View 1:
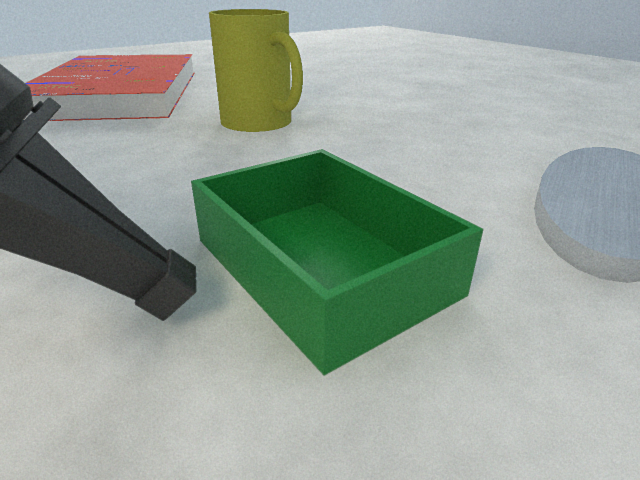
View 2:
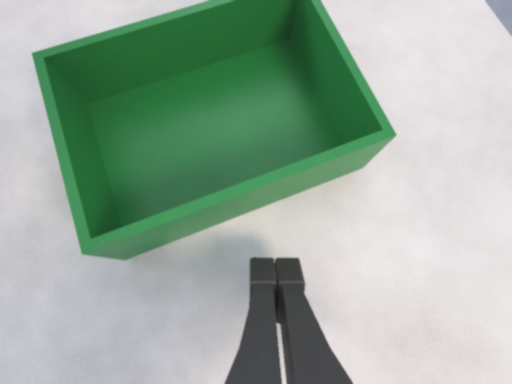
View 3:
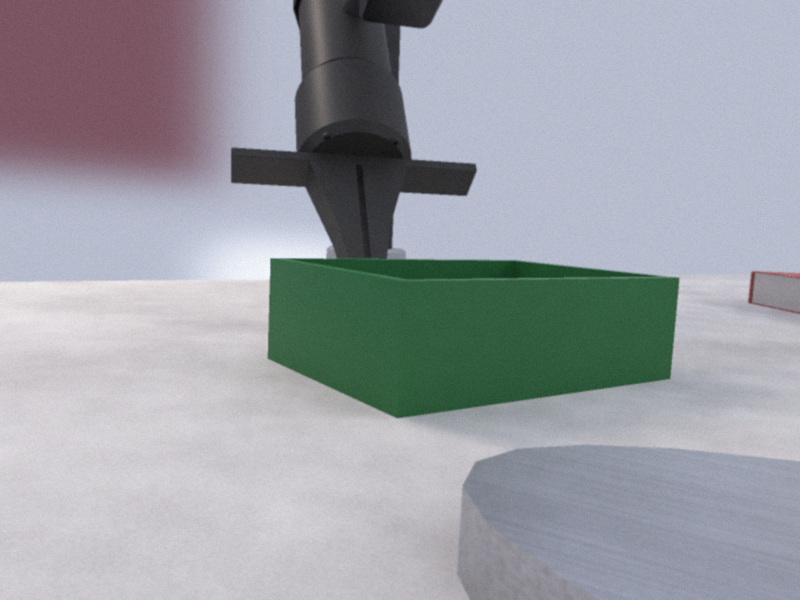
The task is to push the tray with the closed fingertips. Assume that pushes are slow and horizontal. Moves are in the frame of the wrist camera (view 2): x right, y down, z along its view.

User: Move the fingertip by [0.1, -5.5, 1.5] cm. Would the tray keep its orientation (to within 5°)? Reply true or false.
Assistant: false

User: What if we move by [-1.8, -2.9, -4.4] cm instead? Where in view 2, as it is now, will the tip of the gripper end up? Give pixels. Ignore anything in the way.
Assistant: [215, 213]

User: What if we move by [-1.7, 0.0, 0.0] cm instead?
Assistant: [232, 277]

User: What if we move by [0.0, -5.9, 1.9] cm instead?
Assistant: [271, 139]
